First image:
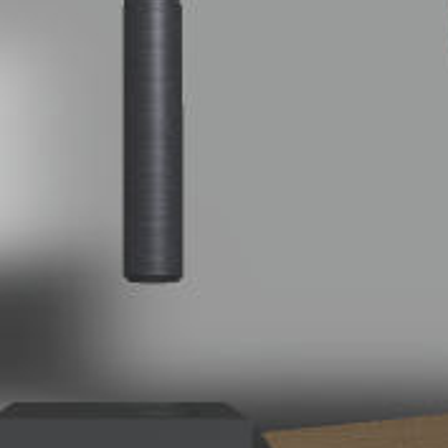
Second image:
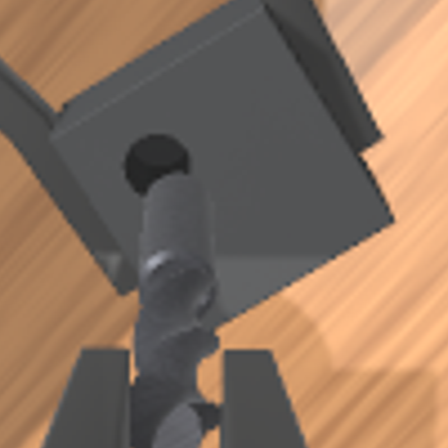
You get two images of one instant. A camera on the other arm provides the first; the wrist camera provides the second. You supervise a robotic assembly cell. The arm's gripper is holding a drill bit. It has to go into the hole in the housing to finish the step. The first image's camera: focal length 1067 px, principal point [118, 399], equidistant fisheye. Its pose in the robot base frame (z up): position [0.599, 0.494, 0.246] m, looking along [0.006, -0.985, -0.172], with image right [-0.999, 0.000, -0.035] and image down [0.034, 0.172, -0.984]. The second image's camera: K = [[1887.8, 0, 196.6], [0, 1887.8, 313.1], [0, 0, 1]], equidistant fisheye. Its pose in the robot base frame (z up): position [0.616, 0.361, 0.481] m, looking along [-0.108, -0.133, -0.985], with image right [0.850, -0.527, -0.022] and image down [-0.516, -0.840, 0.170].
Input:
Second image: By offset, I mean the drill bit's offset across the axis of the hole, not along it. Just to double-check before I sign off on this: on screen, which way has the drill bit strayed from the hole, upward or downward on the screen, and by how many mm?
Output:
Downward, 1.1 mm
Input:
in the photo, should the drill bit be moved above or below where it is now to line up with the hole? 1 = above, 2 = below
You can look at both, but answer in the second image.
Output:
1
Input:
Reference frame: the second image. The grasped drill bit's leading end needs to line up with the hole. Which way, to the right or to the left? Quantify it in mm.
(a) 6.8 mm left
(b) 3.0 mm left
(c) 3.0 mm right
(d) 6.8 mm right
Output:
b
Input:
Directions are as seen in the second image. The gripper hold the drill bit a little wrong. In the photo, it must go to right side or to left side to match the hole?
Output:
Left side
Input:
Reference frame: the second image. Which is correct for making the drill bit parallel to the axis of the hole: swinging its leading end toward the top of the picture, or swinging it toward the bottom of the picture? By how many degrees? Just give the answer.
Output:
0°
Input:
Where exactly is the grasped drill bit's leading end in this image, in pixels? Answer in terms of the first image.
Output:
[153, 282]
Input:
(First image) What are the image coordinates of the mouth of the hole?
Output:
[167, 412]
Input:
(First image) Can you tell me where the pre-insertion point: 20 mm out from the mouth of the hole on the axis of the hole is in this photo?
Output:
[167, 270]
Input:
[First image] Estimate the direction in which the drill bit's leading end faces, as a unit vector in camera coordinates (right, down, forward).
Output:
[0.00, 1.00, 0.06]
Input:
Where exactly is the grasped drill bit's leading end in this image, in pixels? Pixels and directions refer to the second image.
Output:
[178, 204]
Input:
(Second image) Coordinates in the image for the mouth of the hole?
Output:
[157, 167]
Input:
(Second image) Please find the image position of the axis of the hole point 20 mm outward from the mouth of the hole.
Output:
[155, 198]
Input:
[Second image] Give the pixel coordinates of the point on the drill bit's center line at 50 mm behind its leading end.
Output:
[176, 310]
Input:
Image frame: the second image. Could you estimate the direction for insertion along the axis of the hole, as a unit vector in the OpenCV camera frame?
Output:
[-0.01, -0.28, 0.96]
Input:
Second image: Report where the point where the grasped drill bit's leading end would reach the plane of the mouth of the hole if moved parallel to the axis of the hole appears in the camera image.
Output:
[178, 175]
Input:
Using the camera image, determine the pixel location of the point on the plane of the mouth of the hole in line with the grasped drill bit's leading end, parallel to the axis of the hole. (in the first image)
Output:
[153, 411]
